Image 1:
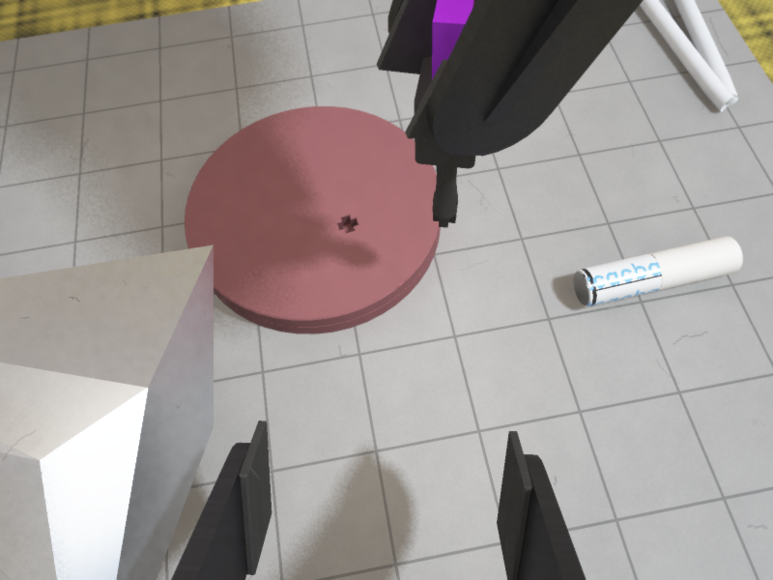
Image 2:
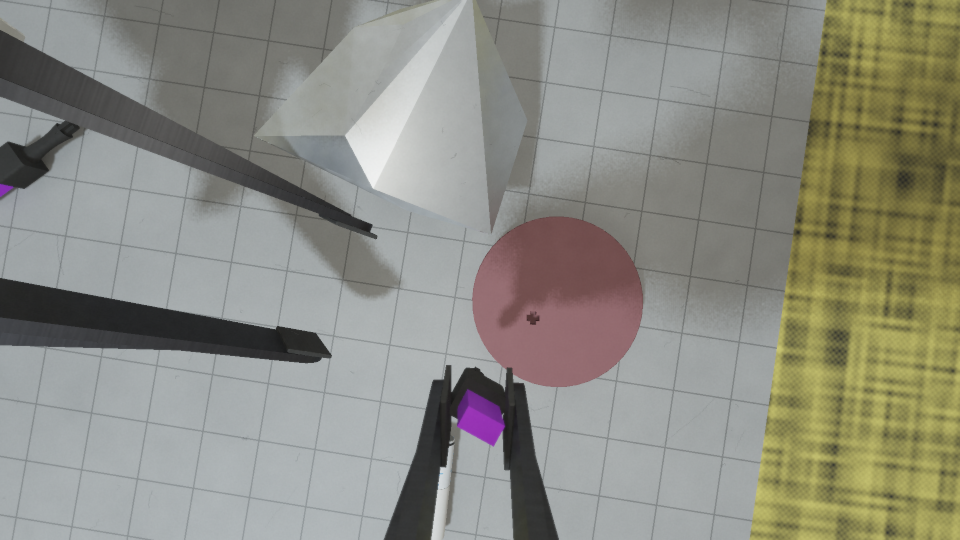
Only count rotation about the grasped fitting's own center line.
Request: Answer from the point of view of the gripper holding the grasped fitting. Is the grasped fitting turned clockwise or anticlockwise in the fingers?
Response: clockwise

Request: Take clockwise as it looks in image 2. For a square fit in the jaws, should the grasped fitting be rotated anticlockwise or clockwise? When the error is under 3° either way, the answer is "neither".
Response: anticlockwise

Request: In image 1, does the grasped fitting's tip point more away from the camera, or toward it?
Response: away

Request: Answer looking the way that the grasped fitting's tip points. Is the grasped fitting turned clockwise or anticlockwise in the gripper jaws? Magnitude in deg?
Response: clockwise, 27°

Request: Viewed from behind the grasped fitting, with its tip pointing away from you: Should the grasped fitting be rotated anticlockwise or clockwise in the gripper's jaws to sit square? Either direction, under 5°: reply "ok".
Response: anticlockwise
